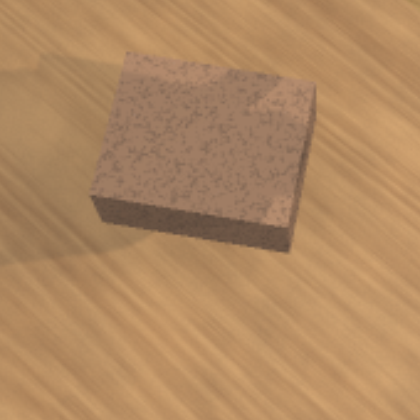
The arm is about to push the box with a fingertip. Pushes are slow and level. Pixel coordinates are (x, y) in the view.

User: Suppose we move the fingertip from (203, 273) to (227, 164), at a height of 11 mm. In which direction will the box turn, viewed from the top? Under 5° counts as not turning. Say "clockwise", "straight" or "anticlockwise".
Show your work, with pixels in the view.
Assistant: In the view, it goes mostly up.
The center of mass is at (208, 152). Projected to the push's height, it's at (209, 158).
The push's line passes right of the center of mass.
Pushing up, right of the center of mass, turns it counterclockwise.
Answer: anticlockwise
